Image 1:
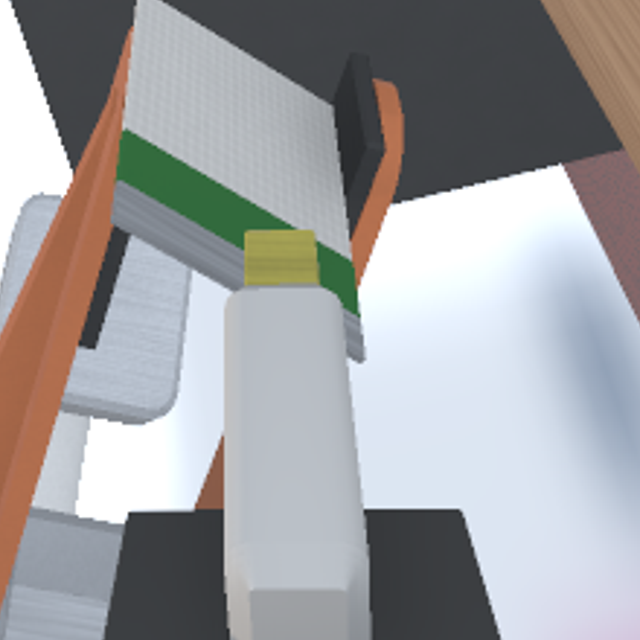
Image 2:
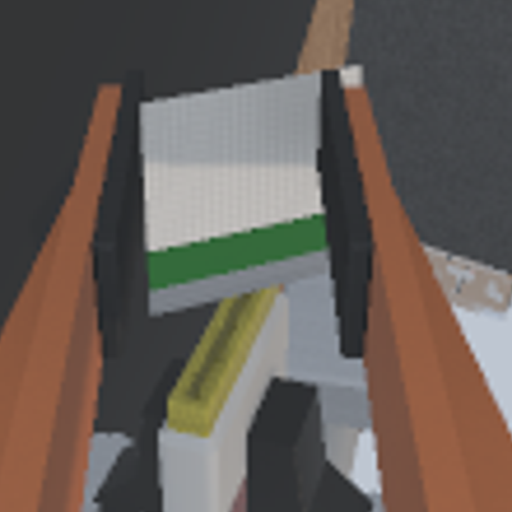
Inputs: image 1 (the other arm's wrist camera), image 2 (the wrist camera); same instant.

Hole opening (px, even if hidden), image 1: [286, 376]

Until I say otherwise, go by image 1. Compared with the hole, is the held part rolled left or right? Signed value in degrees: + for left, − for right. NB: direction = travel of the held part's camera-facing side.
50
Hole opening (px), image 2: [227, 328]
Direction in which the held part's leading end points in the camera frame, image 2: [0.00, 0.88, 0.47]
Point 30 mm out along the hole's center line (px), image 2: [223, 141]

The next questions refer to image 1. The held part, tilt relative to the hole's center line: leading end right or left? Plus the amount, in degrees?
0°
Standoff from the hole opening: 8 mm
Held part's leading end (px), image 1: [241, 292]
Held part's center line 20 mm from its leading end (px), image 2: [253, 160]
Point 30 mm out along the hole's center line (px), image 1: [272, 104]
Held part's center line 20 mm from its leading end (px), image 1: [238, 120]

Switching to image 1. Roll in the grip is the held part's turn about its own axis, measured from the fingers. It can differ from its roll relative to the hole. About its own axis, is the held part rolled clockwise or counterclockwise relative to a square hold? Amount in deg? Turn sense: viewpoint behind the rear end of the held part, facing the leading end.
22° counterclockwise
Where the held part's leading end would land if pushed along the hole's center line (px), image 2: [253, 333]
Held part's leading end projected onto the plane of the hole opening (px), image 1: [242, 377]
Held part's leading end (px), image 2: [252, 289]

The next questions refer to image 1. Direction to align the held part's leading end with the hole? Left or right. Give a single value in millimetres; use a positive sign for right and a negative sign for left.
4

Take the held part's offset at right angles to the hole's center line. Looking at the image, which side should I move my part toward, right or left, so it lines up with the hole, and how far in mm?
Right, 4 mm
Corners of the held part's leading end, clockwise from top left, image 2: [153, 311], [344, 264], [347, 267], [155, 315]
